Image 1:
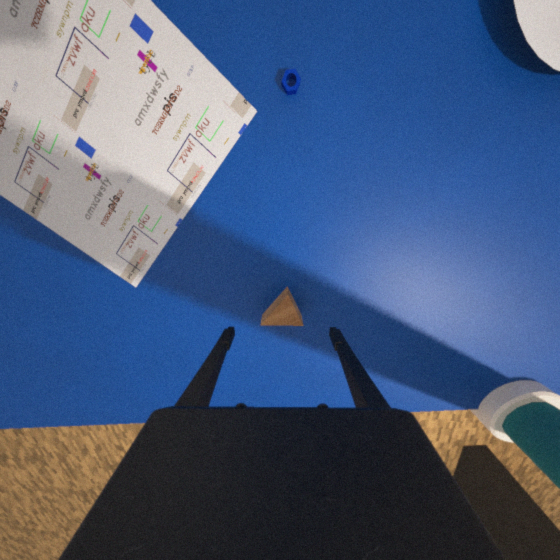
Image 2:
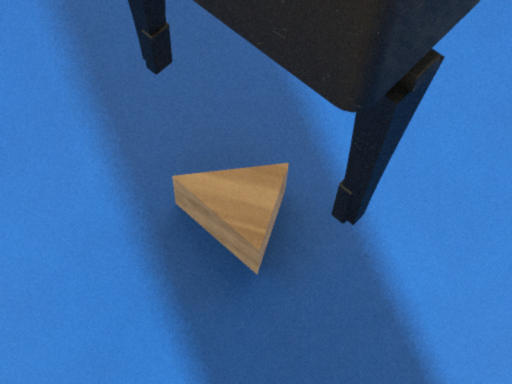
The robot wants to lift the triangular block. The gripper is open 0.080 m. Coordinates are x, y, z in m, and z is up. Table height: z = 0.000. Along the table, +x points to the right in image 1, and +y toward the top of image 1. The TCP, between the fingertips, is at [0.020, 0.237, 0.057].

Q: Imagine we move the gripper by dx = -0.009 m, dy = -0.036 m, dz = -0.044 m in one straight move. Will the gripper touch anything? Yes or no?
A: No
